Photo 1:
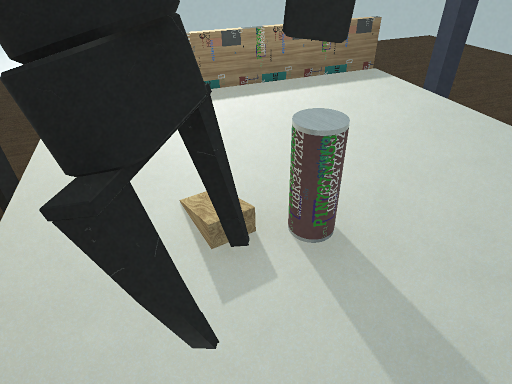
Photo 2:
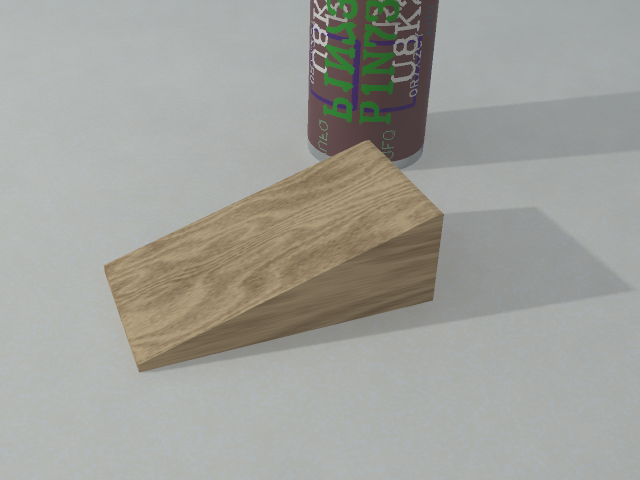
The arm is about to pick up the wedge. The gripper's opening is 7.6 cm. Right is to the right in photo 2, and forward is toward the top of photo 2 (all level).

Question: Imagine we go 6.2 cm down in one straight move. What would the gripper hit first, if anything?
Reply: Nothing
